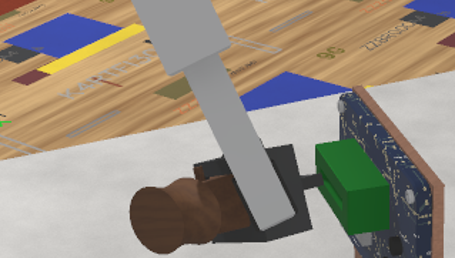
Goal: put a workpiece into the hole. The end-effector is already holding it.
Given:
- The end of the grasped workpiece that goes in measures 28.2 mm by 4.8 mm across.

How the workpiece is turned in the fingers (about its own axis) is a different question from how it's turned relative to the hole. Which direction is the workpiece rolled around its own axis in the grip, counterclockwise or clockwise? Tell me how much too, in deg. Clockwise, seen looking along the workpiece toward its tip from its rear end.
Counterclockwise, 7°
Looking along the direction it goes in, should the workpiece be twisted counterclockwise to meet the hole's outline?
No.
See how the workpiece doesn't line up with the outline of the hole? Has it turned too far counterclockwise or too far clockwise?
counterclockwise
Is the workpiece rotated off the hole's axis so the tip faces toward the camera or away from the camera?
Away
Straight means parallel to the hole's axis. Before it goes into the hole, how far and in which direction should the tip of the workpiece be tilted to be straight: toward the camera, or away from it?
12° toward the camera
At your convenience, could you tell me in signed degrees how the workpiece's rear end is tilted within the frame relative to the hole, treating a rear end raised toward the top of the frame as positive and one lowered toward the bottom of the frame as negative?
-5°
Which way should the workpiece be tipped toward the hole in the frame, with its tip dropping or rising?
dropping
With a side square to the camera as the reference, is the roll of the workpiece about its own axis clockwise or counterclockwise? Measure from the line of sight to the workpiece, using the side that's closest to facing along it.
Clockwise
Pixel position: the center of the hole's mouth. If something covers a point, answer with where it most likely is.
(331, 188)
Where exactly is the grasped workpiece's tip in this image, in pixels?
(307, 180)
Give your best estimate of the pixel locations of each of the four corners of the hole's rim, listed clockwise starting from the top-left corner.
(320, 167), (342, 199), (342, 211), (320, 178)
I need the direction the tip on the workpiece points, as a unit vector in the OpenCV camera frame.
[0.91, -0.23, 0.33]
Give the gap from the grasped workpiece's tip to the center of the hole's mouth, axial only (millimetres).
8.1 mm
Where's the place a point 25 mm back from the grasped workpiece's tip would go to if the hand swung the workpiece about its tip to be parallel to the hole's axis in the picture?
(245, 190)
